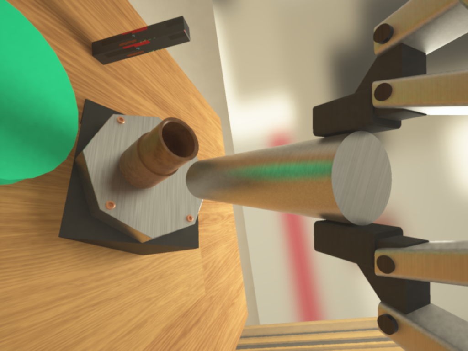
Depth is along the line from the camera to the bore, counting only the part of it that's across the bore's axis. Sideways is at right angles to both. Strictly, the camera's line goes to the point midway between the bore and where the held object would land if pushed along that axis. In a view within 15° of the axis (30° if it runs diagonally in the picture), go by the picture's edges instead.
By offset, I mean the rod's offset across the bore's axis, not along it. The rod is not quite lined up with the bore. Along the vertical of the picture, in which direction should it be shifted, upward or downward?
Upward

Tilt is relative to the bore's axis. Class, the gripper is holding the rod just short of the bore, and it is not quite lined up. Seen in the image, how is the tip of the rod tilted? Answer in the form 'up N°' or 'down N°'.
up 7.0°

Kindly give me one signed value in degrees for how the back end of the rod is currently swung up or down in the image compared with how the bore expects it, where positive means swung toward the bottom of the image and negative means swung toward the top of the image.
+7.0°

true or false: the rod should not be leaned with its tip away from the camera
true

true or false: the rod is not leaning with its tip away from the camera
false

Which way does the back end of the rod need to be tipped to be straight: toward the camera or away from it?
The back end needs to be tipped away from the camera.
